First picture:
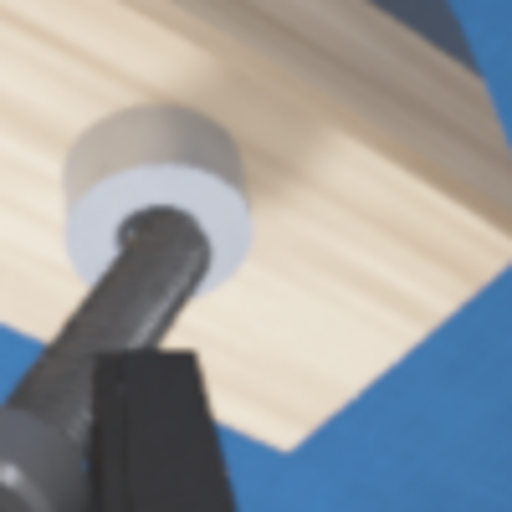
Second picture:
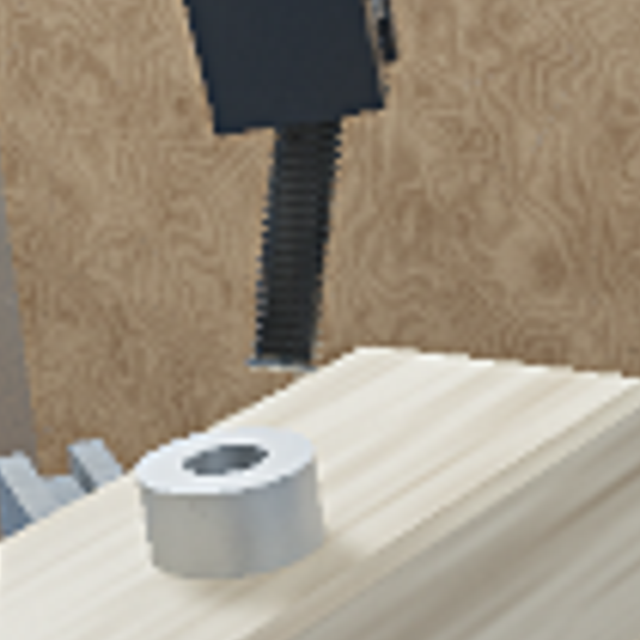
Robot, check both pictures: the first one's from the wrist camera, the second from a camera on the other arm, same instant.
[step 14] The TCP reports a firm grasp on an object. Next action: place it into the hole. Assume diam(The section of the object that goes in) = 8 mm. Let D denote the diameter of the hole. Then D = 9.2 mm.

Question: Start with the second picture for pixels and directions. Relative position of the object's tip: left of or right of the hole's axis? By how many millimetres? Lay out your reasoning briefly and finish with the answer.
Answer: Leading end at (281, 369), hole at (225, 459)
Gap along the axis ≈ 9.7 mm
Pushed straight in, it lands at (293, 454)
Its miss has a component of 68.4 px right
Scale that way ≈ 9.29 px/mm
Offset = 68.4 / 9.29 = 7.4 mm
Final answer: 7.4 mm right

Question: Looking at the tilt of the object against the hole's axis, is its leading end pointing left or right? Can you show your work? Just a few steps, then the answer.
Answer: Leading end at (281, 369)
20 mm back along its center line: (302, 183)
If it were straight, that would be at (255, 187)
The difference has a component of 48.4 px right
At about 9.53 px/mm, that's 48.4 / 9.53 = 5.1 mm
Its tail end leans asin(5.1 / 20) = 15° that way, so its leading end points left
Final answer: left

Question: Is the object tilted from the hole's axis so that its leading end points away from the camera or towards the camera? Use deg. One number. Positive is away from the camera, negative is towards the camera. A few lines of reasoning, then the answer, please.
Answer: If it were straight, the object would be seen about 72° from end-on
It's seen about 94° from end-on
Its tail end leans 94 - 72 = 22° away from the camera, so its leading end points towards the camera
Final answer: -22
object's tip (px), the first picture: (174, 248)
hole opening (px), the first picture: (159, 238)
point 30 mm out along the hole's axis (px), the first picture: (180, 468)
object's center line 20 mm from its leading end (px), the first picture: (96, 358)
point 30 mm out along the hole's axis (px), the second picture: (184, 191)
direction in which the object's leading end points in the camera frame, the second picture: [-0.11, 0.99, -0.03]
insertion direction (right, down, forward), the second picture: [0.10, 0.92, 0.37]
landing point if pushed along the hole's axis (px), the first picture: (166, 182)
